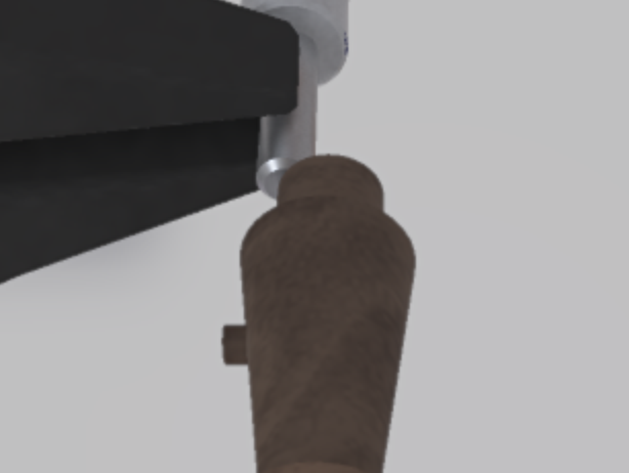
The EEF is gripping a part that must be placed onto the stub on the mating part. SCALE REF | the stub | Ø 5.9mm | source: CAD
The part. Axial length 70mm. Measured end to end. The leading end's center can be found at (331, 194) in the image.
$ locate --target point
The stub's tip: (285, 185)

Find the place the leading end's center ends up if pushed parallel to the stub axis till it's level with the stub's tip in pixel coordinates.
(331, 183)

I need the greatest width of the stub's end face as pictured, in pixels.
43

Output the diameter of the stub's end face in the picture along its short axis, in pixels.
32

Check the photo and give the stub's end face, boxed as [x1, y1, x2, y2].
[263, 169, 306, 201]

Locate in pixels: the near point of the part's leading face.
(333, 152)

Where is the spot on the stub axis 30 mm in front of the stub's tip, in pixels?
(271, 423)

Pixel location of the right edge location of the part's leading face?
(383, 198)

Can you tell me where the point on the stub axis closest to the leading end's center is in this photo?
(284, 196)

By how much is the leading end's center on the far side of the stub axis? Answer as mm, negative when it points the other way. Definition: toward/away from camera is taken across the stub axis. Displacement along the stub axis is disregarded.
-1

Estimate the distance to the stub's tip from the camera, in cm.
12.8 cm

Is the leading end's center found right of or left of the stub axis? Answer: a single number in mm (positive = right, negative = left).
5

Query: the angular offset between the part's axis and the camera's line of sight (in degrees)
41

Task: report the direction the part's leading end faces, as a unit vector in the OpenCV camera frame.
[-0.02, -0.80, 0.60]

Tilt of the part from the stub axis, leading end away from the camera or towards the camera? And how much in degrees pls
1 degree away

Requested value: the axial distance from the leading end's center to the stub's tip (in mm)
2

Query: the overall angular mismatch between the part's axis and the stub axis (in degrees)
2

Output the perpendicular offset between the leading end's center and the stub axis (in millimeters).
5
